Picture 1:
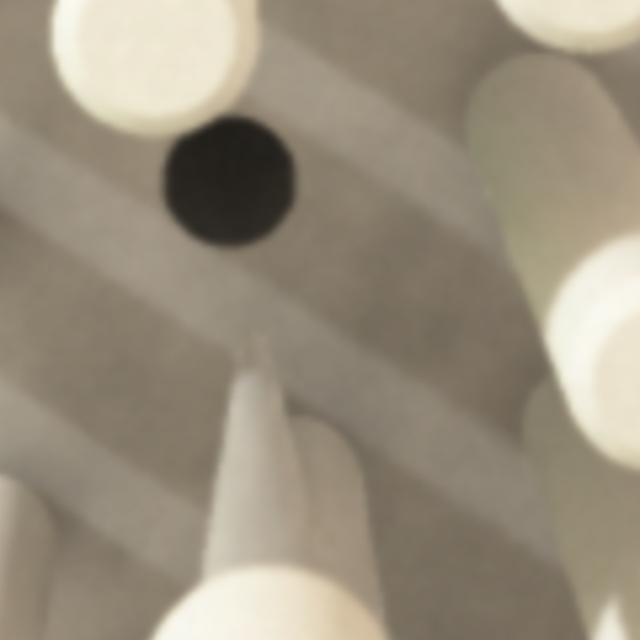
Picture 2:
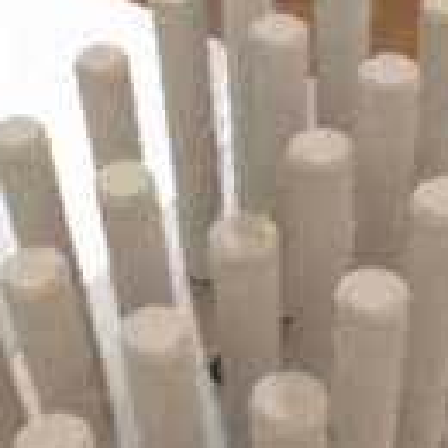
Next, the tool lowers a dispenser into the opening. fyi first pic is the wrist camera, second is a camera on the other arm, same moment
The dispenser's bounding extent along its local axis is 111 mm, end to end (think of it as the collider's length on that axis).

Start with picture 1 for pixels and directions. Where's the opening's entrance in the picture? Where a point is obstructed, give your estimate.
[229, 181]

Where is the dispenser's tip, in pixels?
[253, 337]

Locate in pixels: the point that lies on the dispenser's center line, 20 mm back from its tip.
[258, 448]

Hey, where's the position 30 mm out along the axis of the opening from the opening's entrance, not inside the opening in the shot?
[233, 295]

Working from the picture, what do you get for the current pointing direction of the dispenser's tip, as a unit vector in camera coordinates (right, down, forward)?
[0.01, -0.11, 0.99]

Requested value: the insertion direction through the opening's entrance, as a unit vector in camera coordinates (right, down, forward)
[0.00, -0.11, 0.99]

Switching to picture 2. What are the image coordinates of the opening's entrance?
[230, 369]

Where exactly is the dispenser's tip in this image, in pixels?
[221, 209]

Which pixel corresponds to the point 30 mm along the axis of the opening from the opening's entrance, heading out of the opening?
[220, 255]

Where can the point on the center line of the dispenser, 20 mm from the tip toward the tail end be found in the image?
[212, 103]

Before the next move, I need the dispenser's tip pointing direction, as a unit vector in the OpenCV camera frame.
[0.04, 0.59, 0.81]

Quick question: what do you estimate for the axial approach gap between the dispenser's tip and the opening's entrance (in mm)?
41

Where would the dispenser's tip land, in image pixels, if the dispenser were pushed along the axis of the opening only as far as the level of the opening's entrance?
[234, 370]

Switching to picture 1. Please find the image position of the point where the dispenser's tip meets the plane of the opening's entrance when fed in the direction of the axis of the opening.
[243, 175]

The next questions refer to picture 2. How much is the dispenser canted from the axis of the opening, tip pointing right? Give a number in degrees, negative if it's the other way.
0

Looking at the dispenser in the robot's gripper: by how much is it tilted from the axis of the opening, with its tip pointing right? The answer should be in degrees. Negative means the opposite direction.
0

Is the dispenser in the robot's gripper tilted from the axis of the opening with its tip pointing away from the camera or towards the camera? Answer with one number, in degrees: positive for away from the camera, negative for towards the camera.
0

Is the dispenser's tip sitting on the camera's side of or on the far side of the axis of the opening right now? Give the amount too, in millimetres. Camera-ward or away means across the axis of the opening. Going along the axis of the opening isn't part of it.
0 mm
